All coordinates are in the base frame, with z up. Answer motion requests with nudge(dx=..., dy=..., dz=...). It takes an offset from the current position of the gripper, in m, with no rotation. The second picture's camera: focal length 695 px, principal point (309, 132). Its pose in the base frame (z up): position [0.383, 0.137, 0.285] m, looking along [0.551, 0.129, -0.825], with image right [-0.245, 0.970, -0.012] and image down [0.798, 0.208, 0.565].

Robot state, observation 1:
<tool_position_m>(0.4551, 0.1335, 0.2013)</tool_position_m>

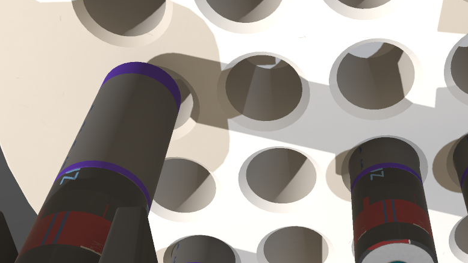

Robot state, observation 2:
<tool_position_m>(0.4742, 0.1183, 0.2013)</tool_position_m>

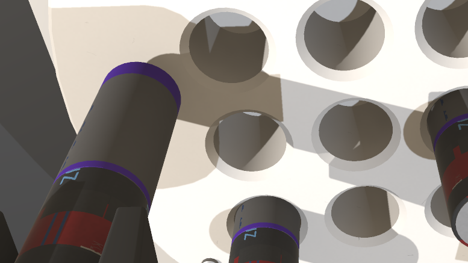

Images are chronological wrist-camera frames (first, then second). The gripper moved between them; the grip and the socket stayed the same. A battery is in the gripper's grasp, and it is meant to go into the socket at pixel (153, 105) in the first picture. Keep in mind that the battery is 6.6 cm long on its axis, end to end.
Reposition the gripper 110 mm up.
nudge(dx=0.0000, dy=0.0000, dz=0.1100)
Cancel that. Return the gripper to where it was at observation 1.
nudge(dx=-0.0191, dy=0.0152, dz=0.0000)
